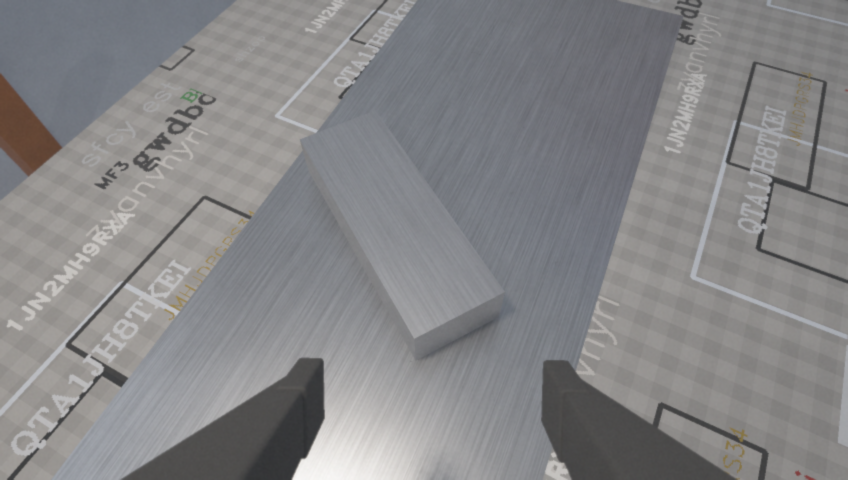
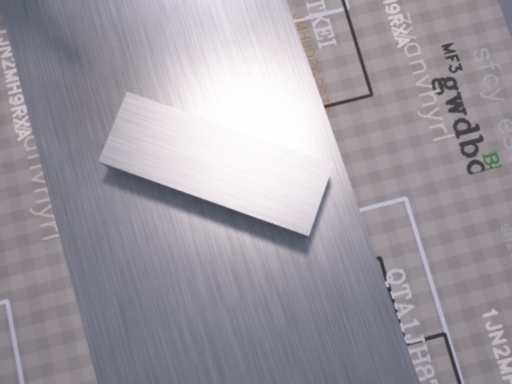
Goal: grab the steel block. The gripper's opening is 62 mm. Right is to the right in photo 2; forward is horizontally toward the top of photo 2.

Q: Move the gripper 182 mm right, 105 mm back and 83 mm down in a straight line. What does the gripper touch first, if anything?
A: Nothing
